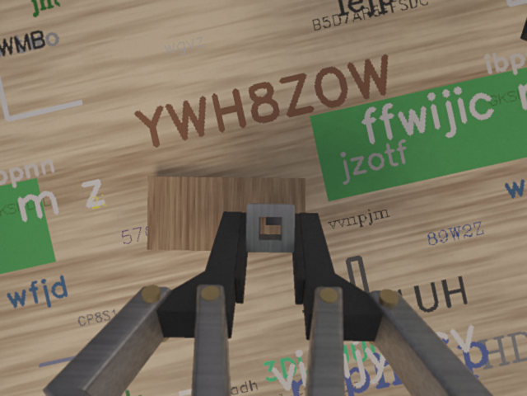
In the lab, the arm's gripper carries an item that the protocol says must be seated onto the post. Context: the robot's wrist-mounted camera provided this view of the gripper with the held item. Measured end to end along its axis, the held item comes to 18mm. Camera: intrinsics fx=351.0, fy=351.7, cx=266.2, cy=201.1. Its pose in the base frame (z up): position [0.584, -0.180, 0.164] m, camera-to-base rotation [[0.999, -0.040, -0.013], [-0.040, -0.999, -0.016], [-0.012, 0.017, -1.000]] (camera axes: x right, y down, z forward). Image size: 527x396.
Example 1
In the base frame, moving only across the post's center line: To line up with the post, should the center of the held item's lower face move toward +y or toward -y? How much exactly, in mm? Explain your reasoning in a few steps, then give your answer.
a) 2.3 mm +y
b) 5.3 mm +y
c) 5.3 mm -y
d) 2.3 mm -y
Move to the right ≈ 1.3 mm, along [1.00, -0.04, 0.00]
Move toward the bottom of the picture ≈ -2.4 mm, along [-0.04, -1.00, 0.00]
y: 1.3 × -0.04 + -2.4 × -1.0 = 2.3 mm
Answer: a
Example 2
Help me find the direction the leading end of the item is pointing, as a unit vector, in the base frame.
[0.00, 0.00, -1.00]
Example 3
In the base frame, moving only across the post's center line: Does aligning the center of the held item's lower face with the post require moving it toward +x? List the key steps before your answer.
Move to the right ≈ 1.3 mm, along [1.00, -0.04, 0.00]
Move toward the bottom of the picture ≈ -2.4 mm, along [-0.04, -1.00, 0.00]
x: 1.3 × 1.0 + -2.4 × -0.04 = 1.4 mm
Answer: Yes
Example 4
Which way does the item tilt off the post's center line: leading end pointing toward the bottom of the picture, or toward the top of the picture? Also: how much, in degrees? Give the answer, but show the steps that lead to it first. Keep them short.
Leading end at [270, 224]
10 mm back along its center line: [270, 226]
If it were straight, that would be at [270, 226]
The difference has a component of 0.1 px toward the top of the picture
At about 2.97 px/mm, that's 0.1 / 2.97 = 0.0 mm
Its rear end leans asin(0.0 / 10) = 0° that way
Answer: 0°
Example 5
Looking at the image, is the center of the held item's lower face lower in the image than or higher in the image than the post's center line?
Lower
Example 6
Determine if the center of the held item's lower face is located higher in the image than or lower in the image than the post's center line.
Lower
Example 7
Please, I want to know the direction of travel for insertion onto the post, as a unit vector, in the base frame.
[0.00, 0.00, -1.00]
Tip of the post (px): [273, 216]
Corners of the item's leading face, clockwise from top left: [250, 203], [291, 203], [290, 245], [249, 244]
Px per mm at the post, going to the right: 2.7
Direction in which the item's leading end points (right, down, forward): [0.01, -0.01, 1.00]
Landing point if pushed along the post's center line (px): [270, 223]
